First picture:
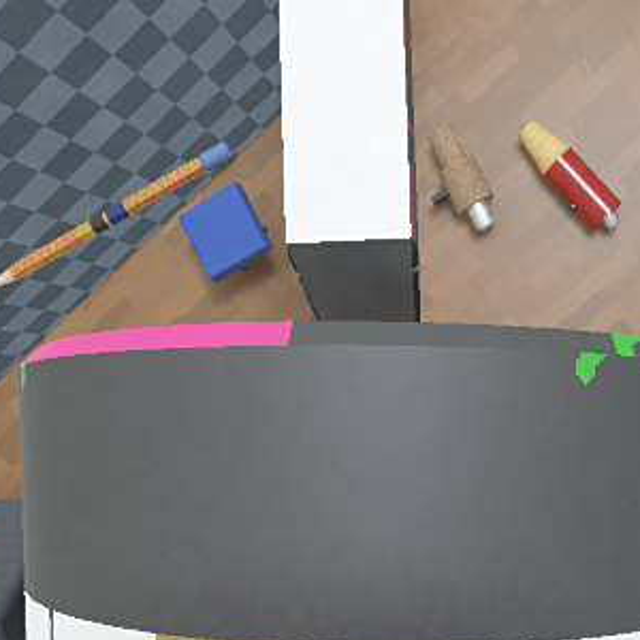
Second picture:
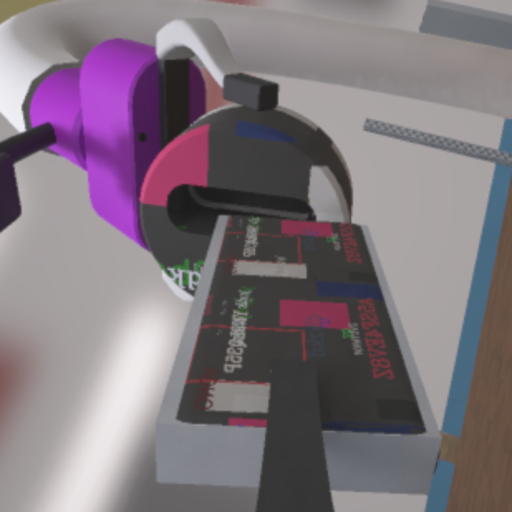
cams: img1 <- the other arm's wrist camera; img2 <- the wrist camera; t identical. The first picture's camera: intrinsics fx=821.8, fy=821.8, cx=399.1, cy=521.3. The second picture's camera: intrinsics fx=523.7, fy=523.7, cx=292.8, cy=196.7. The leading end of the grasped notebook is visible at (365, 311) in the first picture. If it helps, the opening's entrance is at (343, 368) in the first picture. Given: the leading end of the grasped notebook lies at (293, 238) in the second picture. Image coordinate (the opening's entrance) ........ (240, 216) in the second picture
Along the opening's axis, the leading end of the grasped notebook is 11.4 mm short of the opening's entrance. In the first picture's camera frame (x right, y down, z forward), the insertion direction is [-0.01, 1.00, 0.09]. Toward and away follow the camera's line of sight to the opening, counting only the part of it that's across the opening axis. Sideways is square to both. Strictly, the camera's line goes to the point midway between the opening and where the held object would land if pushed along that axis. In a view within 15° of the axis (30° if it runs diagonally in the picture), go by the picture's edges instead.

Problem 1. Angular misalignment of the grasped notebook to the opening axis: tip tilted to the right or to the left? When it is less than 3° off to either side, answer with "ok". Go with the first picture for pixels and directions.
ok
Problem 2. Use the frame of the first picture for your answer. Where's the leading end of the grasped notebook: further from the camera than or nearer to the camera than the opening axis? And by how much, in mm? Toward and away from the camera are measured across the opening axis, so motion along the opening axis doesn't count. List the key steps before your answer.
The first picture: tip at (365, 311), opening at (343, 368)
The second picture: tip at (293, 238), opening at (240, 216)
Let g be the gap along the axis, d the offset away from the first picture's camera, and s the offset to the right in the first picture
s ≈ 3.3 mm
In the first picture it looks 9.2 mm out along the axis: 1.0 g - 0.09 d = 9.2
In the second picture it looks 22.7 mm across the axis (right is positive): 0.88 d + 0.48 s = 22.7
Solving: g = 11.4 mm, d = 24.0 mm
=> Further, 24.0 mm
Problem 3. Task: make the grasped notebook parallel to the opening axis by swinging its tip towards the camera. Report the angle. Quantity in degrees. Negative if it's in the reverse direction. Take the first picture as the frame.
-9
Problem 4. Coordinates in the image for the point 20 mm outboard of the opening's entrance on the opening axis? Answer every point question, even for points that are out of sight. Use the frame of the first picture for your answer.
(343, 217)
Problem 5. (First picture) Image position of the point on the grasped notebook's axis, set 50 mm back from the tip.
(355, 19)
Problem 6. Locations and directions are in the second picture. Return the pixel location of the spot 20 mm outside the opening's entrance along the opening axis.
(228, 238)
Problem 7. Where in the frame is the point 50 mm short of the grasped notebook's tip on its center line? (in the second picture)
(295, 309)
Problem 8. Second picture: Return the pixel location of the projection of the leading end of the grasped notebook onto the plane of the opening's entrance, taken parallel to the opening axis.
(297, 226)
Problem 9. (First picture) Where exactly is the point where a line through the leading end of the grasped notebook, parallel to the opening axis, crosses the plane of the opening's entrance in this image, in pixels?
(364, 381)
